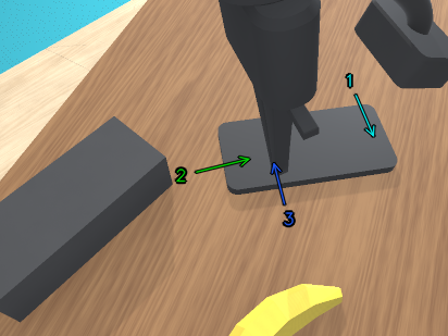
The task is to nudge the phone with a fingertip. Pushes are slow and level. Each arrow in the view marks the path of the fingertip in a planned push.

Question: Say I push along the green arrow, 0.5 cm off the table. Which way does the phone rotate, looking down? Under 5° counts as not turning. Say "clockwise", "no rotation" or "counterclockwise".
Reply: no rotation

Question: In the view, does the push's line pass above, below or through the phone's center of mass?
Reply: Through it

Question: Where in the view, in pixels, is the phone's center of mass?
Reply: [304, 146]

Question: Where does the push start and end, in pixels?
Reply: From [196, 172] to [248, 159]
